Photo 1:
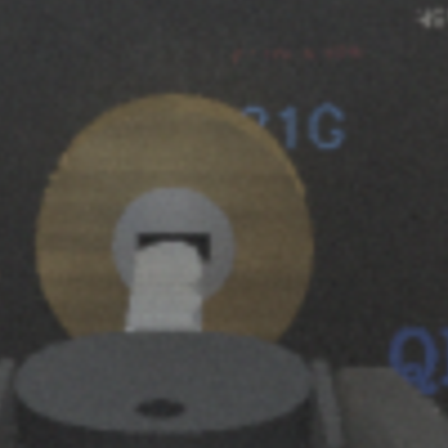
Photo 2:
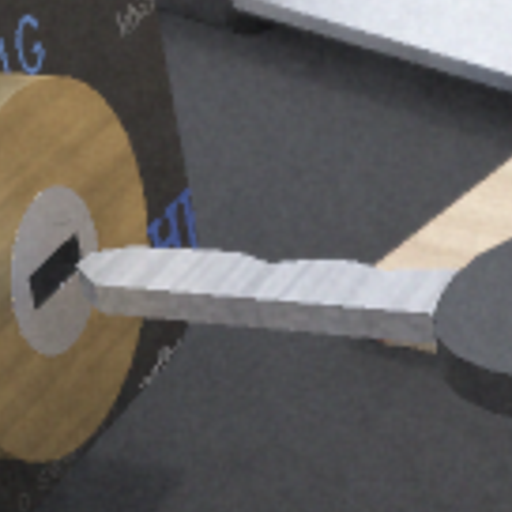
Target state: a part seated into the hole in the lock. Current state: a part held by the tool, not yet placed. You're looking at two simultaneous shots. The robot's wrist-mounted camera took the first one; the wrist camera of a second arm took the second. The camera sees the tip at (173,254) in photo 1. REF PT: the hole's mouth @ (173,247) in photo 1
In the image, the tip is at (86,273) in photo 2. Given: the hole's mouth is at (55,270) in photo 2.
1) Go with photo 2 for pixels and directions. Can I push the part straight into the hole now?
Yes. It's lined up and straight, so slide it straight in.
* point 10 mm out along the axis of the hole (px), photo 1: (171,273)
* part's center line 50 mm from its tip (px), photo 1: (161,430)
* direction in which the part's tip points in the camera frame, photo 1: [0.07, -0.07, 1.00]
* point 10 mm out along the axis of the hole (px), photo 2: (168,280)
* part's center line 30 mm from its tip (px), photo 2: (441,303)
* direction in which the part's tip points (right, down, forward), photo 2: [-0.93, -0.11, 0.36]
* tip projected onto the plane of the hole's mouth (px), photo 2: (55,270)
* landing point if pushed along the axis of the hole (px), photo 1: (173,247)
